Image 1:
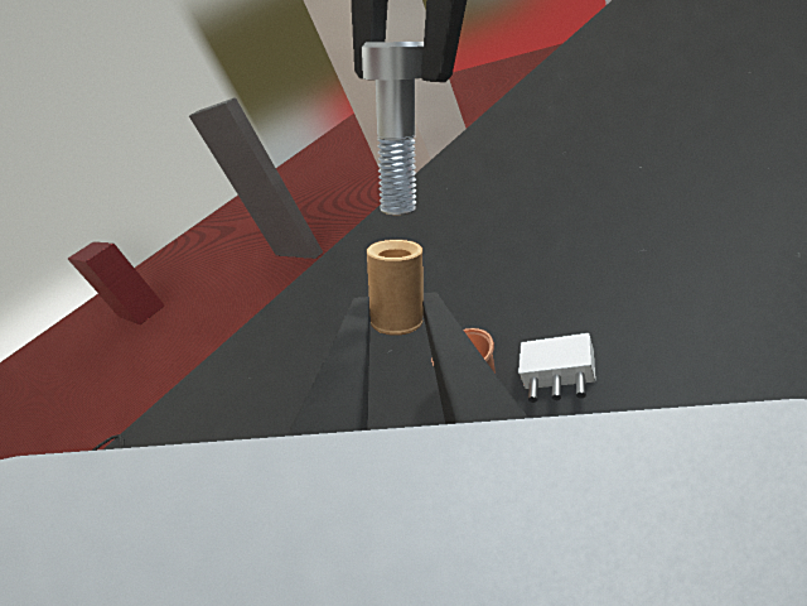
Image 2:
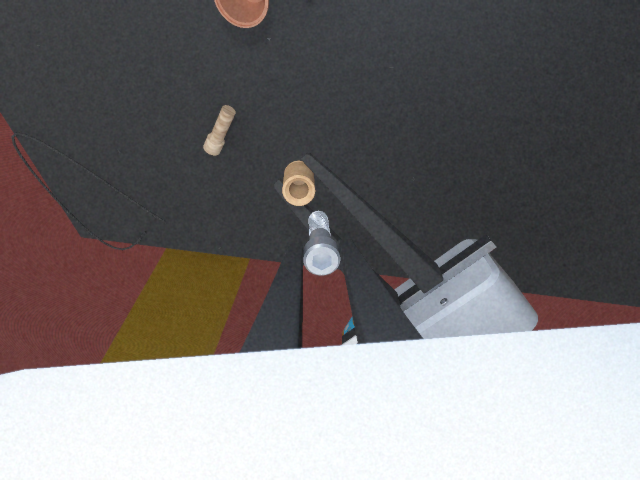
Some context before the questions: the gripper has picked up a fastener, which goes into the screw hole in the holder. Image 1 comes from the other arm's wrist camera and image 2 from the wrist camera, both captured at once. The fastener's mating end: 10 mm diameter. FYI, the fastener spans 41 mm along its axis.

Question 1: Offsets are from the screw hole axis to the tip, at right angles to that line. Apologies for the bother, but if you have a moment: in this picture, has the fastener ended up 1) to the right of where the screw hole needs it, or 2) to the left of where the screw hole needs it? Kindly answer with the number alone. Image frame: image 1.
1
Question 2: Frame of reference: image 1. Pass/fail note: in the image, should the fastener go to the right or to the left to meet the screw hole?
To the left
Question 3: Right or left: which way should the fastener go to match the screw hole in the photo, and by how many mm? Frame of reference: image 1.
Left, 1.3 mm
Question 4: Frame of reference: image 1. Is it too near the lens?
Yes
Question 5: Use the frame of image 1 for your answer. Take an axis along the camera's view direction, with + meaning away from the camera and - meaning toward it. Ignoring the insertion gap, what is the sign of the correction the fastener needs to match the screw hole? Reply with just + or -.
+
